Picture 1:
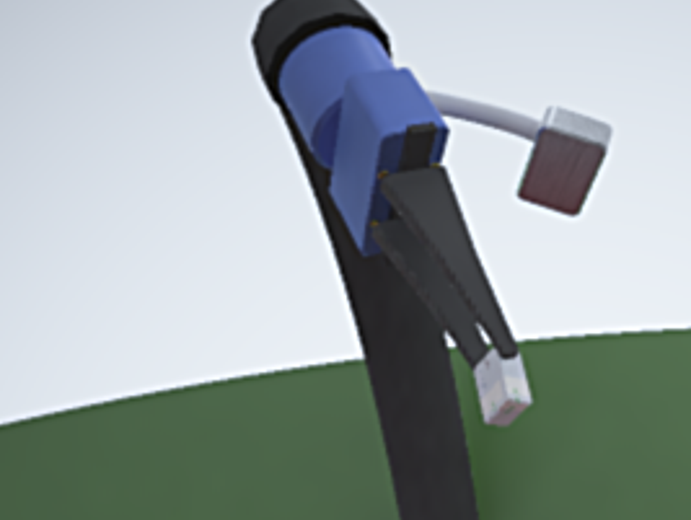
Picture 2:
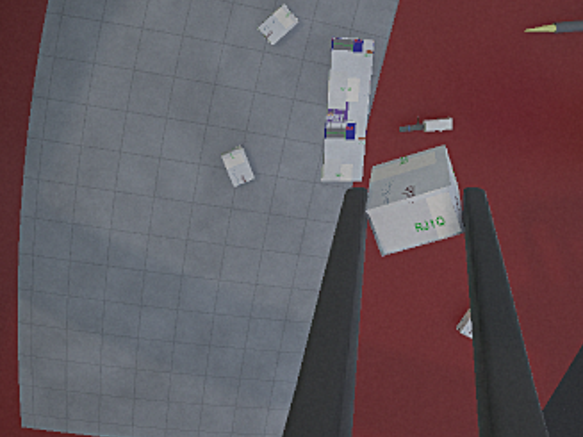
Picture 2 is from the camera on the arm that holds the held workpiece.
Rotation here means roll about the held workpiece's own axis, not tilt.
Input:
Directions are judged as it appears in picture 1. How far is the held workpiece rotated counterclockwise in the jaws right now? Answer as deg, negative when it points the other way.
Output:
-18
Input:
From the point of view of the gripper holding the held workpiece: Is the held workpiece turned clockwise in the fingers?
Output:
no
